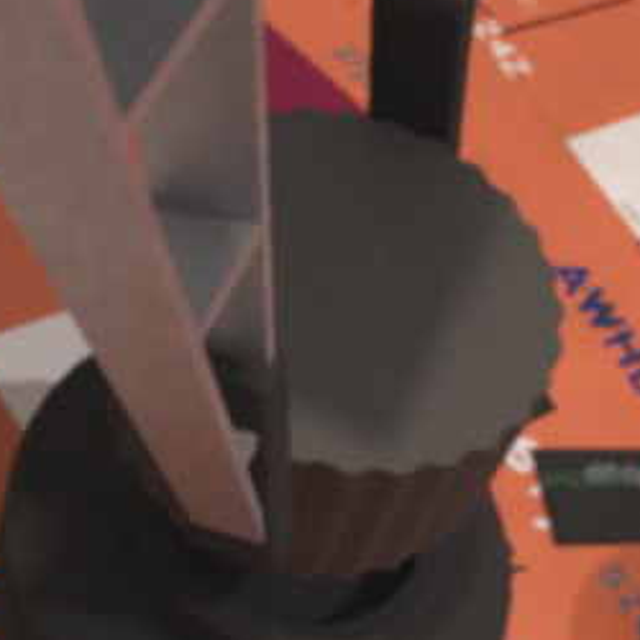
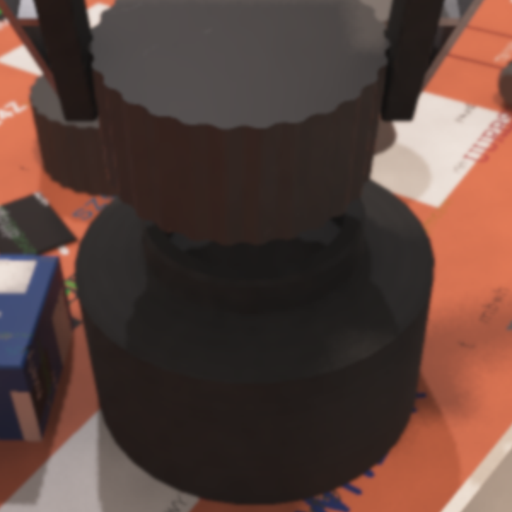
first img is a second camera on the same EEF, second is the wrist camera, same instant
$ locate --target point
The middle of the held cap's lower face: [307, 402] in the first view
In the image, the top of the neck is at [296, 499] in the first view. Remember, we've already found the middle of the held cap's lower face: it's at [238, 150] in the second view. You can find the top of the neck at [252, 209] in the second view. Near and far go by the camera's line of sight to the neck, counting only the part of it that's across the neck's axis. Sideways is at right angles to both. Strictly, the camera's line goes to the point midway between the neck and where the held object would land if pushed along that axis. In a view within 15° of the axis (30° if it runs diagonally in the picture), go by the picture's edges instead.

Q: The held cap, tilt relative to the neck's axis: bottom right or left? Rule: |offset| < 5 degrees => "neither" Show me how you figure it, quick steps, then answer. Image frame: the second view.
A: Bottom at [238, 150]
20 mm back along its center line: [238, 73]
If it were straight, that would be at [236, 67]
The difference has a component of 2.7 px right
At about 4.92 px/mm, that's 2.7 / 4.92 = 0.5 mm
Its upper end leans asin(0.5 / 20) = 1° that way, so its bottom points left
Final answer: neither
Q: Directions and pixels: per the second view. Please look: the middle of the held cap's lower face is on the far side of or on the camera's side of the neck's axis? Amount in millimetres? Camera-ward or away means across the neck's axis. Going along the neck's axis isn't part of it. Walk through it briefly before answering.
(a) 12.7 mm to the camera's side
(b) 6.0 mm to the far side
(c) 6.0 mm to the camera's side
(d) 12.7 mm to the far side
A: The second view: bottom at [238, 150], neck at [252, 209]
The first view: bottom at [307, 402], neck at [296, 499]
Let g be the gap along the axis, d the offset away from the second view's camera, and s the offset to the right in the second view
s ≈ -2.7 mm
In the second view it looks 12.8 mm out along the axis: 0.81 g + 0.59 d = 12.8
In the first view it looks -6.2 mm across the axis (right is positive): 0.99 d + 0.11 s = -6.2
Solving: g = 20.1 mm, d = -6.0 mm
Final answer: c
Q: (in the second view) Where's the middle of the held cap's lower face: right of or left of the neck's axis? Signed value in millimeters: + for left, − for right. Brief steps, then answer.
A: Bottom at [238, 150], neck at [252, 209]
Gap along the axis ≈ 20.3 mm
Pushed straight on, it lands at [241, 224]
Its miss has a component of 11.6 px left
Scale that way ≈ 4.23 px/mm
Offset = 11.6 / 4.23 = 2.7 mm
Final answer: 2.7
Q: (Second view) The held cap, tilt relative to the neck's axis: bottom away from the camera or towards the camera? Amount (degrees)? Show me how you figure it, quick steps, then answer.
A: If it were straight, the held cap would be seen about 57° from end-on
It's seen about 51° from end-on
Its upper end leans 57 - 51 = 6° towards the camera, so its bottom points away from the camera
Final answer: Away, 6 degrees
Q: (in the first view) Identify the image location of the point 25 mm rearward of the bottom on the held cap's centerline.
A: [344, 295]
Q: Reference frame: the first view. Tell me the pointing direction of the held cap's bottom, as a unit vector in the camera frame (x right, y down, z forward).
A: [-0.21, 0.42, 0.88]
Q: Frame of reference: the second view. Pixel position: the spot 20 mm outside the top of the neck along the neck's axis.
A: [250, 137]
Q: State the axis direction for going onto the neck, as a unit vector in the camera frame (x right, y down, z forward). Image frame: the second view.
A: [0.03, 0.76, 0.65]
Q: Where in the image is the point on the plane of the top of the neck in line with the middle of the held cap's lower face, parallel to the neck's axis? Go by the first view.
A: [269, 469]
